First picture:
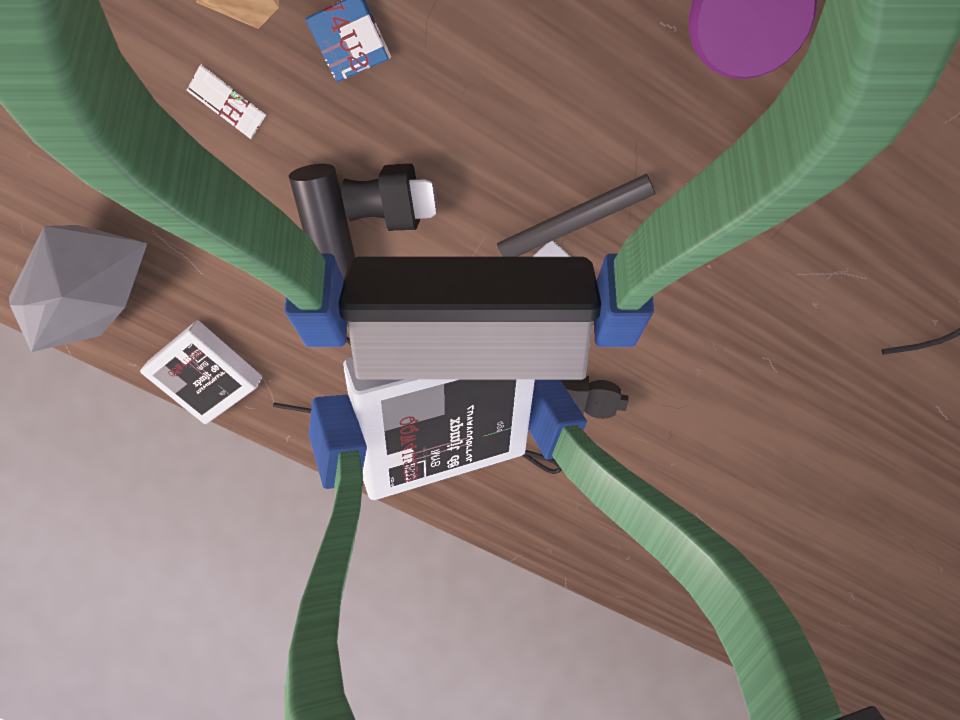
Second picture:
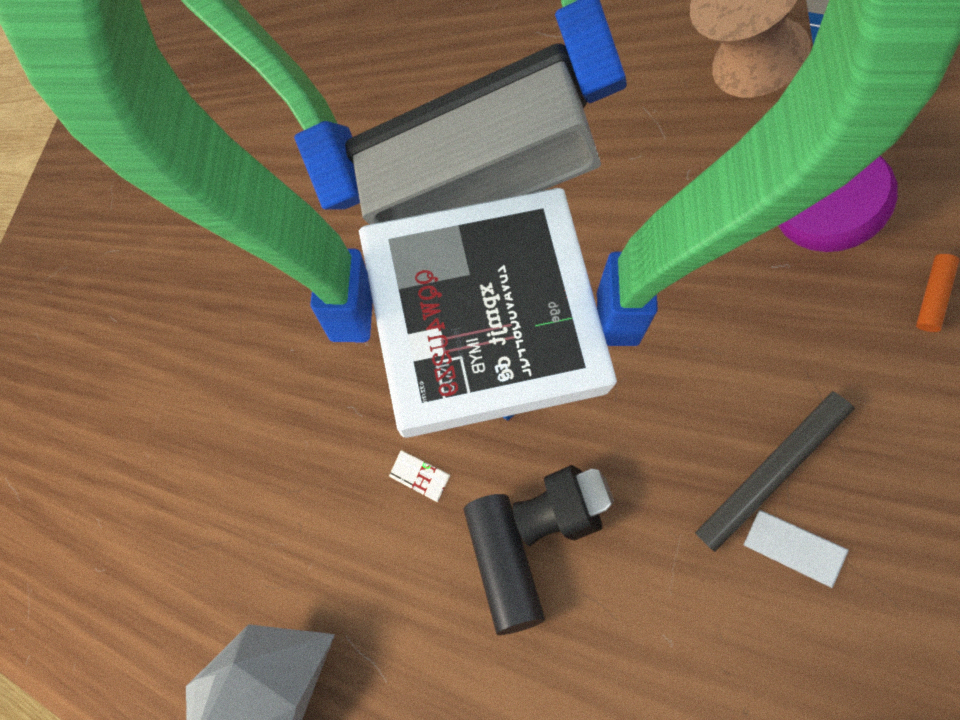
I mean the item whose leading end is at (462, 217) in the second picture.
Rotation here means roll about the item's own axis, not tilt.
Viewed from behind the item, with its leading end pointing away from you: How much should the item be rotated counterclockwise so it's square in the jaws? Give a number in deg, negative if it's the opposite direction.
+2
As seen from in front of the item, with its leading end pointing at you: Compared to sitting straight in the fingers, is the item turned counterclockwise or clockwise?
counterclockwise
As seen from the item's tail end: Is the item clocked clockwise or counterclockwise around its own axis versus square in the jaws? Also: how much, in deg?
2 degrees clockwise
